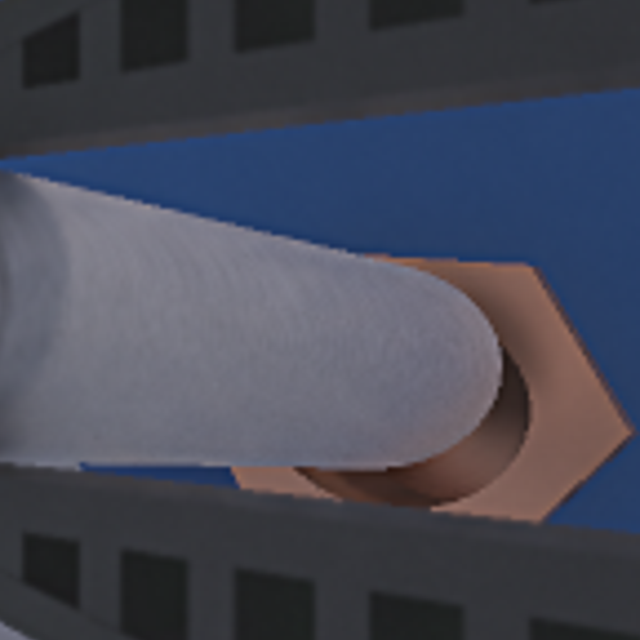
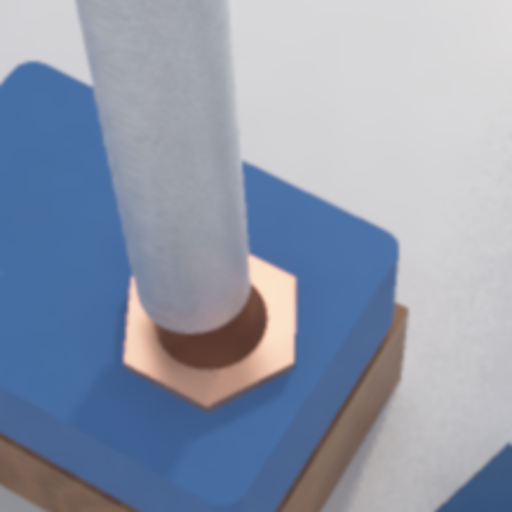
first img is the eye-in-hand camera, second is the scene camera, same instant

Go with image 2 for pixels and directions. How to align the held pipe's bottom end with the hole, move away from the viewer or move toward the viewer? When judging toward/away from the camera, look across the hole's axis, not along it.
Toward
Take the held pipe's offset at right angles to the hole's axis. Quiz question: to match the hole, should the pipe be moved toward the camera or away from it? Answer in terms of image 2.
Toward it
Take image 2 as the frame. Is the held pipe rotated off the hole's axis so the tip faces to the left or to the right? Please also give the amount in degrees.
Left, 0.4°
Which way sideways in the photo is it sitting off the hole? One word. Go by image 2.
left
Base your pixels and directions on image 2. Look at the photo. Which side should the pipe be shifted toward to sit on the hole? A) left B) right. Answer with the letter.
B
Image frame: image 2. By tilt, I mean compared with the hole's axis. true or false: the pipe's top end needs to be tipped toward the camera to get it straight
true
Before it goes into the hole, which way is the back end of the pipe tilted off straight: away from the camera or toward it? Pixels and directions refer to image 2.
The back end is tilted 2.0° away from the camera.
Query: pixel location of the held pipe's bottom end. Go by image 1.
(363, 365)
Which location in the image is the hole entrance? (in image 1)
(392, 407)
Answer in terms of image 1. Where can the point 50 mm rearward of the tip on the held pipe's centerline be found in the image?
(204, 345)
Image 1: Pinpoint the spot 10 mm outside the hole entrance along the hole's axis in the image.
(363, 407)
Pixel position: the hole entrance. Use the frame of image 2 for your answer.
(211, 319)
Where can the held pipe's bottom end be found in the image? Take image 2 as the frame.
(193, 283)
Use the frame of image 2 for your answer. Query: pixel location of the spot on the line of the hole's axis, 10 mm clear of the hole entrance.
(207, 294)
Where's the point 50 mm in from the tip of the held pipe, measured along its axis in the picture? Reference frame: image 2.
(170, 121)
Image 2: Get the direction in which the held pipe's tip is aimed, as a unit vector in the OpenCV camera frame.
[-0.04, 0.56, 0.83]
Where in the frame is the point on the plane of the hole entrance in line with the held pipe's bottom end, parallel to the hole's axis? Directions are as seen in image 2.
(196, 304)
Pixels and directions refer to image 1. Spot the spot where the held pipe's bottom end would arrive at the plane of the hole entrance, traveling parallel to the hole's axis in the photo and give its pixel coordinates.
(387, 365)
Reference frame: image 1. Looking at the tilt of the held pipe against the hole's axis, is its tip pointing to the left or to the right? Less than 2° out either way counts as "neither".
neither
